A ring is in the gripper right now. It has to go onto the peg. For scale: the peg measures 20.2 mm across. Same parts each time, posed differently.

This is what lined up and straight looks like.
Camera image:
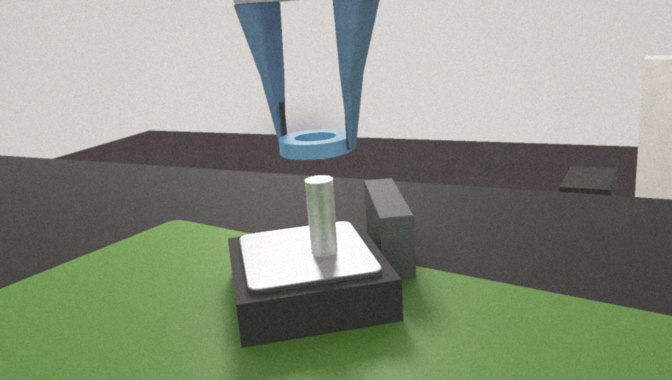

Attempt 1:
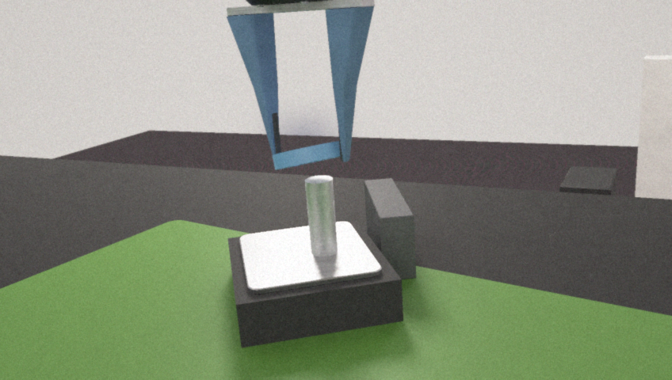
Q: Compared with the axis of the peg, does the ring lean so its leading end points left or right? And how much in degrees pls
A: 7° right

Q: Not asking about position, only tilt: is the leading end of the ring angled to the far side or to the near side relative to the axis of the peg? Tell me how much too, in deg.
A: 14° to the near side

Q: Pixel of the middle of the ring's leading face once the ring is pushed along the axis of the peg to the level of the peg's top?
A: [312, 181]

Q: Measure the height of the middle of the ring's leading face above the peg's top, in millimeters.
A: 14.1

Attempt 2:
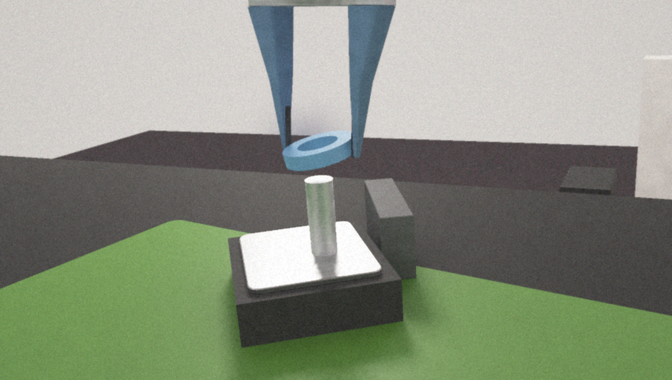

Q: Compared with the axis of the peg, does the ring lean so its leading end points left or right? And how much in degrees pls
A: 10° right

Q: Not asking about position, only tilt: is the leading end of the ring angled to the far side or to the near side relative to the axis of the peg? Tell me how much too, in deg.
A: 3° to the far side

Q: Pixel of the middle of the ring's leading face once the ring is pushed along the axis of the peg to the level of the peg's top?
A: [323, 178]

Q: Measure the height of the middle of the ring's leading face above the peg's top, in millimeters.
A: 16.3

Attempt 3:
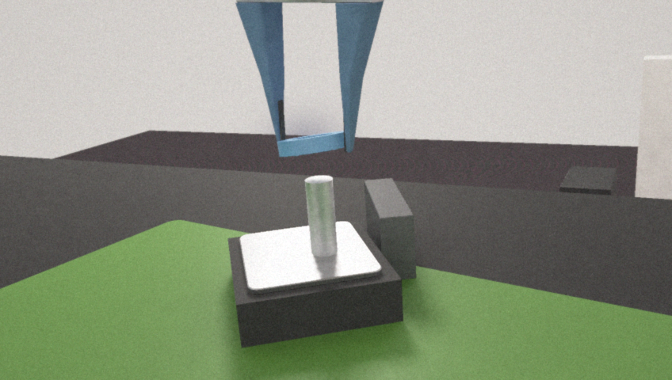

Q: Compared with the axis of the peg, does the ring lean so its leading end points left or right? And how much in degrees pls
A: 4° right

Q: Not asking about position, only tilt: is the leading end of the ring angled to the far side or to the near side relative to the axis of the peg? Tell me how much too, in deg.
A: 9° to the near side

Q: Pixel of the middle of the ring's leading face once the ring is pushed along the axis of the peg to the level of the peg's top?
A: [317, 177]

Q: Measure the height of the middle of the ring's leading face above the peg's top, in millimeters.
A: 20.0
